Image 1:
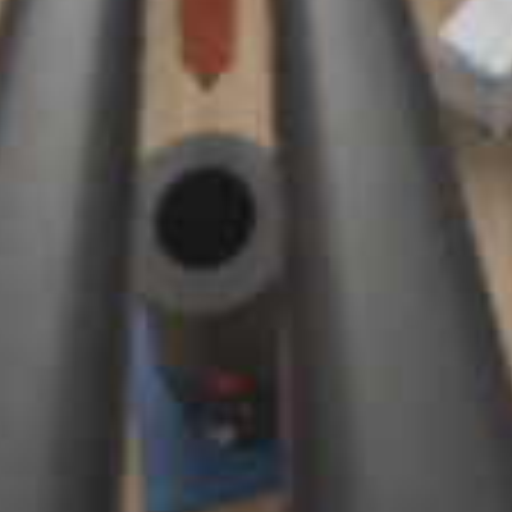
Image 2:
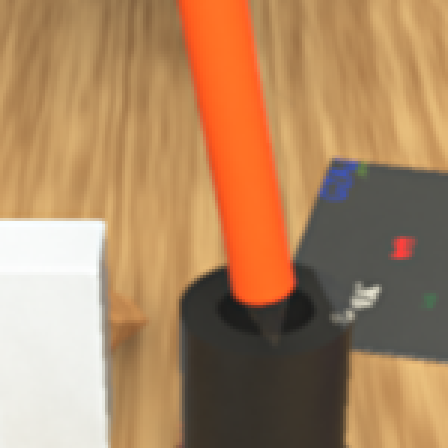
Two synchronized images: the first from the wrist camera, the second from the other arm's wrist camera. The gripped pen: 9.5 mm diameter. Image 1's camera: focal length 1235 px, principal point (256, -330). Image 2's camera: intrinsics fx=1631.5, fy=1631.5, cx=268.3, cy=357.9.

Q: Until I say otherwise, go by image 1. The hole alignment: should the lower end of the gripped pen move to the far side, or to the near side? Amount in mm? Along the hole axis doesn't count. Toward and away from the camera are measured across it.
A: Near side, 17.9 mm

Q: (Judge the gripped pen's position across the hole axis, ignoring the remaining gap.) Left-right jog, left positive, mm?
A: 6.4 mm

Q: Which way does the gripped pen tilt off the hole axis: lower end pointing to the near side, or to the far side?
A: Far side

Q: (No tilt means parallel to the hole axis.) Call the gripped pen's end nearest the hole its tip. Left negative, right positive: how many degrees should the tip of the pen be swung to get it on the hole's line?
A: 9°

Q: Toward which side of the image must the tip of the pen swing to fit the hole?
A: Right
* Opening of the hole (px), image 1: (205, 216)
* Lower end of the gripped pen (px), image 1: (206, 90)
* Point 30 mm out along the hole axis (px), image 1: (171, 118)
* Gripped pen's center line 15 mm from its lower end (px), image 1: (206, 40)
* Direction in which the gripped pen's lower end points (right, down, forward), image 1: [-0.03, 0.76, 0.65]
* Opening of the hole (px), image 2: (266, 306)
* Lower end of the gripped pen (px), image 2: (273, 344)
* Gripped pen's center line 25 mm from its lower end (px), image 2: (249, 210)
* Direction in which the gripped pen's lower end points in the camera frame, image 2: [0.15, 0.80, 0.59]
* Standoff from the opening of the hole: 5.4 mm
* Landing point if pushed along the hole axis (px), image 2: (273, 372)
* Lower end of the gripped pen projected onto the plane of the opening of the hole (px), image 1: (211, 107)

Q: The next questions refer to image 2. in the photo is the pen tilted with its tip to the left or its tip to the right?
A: right

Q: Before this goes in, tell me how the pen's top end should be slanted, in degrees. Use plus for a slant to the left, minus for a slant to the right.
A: -9°
